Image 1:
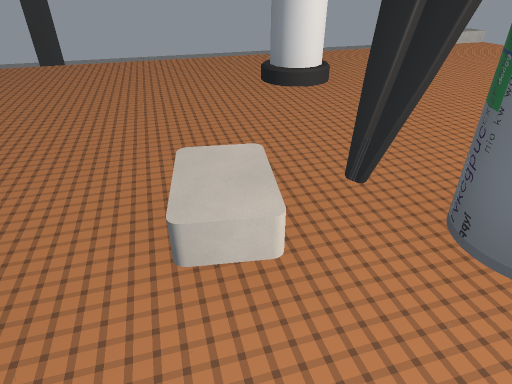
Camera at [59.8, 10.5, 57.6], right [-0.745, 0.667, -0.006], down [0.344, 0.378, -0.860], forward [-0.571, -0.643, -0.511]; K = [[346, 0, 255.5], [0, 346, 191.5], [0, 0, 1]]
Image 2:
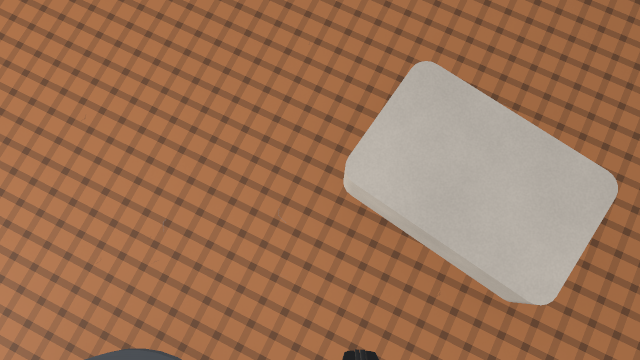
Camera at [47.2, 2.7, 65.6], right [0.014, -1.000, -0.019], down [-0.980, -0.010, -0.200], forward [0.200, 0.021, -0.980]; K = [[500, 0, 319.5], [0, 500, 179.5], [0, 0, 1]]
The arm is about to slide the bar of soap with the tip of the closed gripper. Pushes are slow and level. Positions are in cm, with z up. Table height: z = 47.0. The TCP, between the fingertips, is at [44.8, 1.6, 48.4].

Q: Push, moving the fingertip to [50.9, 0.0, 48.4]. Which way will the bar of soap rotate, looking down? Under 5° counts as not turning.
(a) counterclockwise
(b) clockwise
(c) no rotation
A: b
